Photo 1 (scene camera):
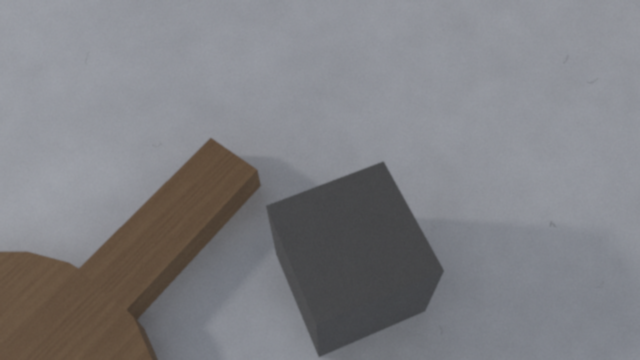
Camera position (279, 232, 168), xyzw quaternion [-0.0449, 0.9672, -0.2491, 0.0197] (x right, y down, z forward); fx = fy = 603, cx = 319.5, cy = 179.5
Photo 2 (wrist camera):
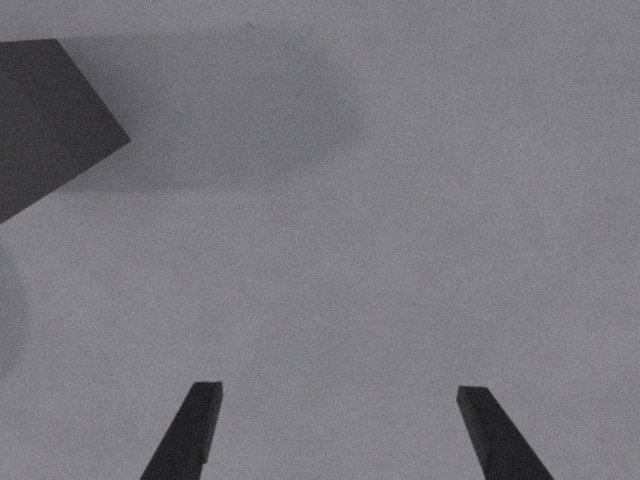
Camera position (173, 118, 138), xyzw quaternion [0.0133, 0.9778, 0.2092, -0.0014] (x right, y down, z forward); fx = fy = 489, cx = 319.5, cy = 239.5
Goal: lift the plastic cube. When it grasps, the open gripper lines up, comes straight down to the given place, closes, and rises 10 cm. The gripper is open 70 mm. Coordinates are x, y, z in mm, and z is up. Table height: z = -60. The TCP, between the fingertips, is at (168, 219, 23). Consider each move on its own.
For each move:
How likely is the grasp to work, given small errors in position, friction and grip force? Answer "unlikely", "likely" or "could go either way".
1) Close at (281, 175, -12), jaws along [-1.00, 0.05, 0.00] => unlikely
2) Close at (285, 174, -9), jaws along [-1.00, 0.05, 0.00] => unlikely
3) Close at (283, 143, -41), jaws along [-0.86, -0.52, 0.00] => likely
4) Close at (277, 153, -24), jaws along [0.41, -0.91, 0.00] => likely
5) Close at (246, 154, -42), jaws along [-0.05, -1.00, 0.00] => unlikely
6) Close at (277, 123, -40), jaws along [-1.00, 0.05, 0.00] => unlikely
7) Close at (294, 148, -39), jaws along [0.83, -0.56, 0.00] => unlikely
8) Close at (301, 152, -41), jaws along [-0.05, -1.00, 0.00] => unlikely
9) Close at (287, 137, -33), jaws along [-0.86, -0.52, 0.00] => likely
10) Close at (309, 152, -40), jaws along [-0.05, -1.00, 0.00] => unlikely
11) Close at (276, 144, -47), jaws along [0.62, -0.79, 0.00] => likely
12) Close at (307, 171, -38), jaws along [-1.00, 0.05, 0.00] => unlikely
